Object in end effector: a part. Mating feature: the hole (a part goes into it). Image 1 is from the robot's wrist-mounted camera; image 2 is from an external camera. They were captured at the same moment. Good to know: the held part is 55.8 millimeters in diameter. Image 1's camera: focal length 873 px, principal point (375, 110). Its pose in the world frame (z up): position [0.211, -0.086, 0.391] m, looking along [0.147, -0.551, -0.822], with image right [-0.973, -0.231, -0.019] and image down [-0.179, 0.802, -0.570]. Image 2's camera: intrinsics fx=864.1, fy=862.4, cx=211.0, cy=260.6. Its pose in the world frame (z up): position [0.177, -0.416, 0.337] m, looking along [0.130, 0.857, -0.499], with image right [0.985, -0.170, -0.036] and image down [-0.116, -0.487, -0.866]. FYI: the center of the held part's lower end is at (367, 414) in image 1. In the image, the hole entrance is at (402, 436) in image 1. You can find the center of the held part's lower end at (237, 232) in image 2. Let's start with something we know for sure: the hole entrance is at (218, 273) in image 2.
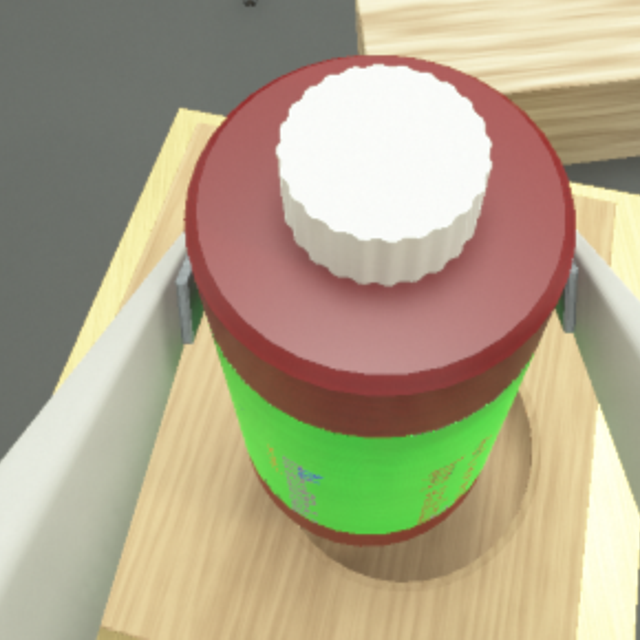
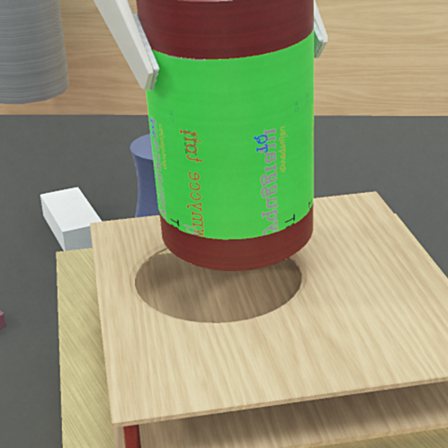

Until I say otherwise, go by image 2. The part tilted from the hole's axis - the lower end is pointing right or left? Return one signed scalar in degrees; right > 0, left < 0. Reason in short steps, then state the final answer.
Lower end at (237, 232)
50 mm back along its center line: (230, 105)
If it were straight, that would be at (234, 102)
The difference has a component of 3.9 px left
At about 2.95 px/mm, that's 3.9 / 2.95 = 1.3 mm
Its top leans asin(1.3 / 50) = 1° that way, so its lower end points right
Final answer: +1

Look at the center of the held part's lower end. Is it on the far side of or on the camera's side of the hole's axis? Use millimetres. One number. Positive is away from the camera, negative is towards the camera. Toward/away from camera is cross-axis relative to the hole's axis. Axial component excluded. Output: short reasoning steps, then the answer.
Image 2: lower end at (237, 232), hole at (218, 273)
Image 1: lower end at (367, 414), hole at (402, 436)
Let g be the gap along the axis, d the offset away from image 2's camera, and s the offset to the right in image 2
s ≈ 7.6 mm
In image 2 it looks 15.1 mm out along the axis: 0.86 g + 0.51 d - 0.01 s = 15.1
In image 1 it looks 4.3 mm out along the axis: 0.25 g - 0.91 d + 0.34 s = 4.3
Solving: g = 16.1 mm, d = 2.5 mm
Final answer: +2.5

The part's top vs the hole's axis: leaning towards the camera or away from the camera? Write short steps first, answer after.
Lower end at (237, 232)
50 mm back along its center line: (230, 105)
If it were straight, that would be at (234, 102)
The difference has a component of 2.8 px towards the camera
At about 1.01 px/mm, that's 2.8 / 1.01 = 2.8 mm
Its top leans asin(2.8 / 50) = 3° that way, so its lower end points away from the camera
Final answer: towards
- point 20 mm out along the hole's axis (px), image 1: (403, 412)
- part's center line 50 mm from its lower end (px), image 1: (373, 326)
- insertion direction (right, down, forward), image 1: [0.02, 0.57, 0.82]
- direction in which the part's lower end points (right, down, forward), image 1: [-0.03, 0.60, 0.80]
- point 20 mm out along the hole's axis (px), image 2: (216, 226)
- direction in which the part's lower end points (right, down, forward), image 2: [0.06, 0.84, 0.55]
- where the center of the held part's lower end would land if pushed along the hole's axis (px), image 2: (238, 269)
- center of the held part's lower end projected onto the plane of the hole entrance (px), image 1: (369, 433)

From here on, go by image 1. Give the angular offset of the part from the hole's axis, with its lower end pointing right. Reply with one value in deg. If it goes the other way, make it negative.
-3

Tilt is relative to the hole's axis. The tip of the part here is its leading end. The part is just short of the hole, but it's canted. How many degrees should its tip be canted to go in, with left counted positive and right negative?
-3°
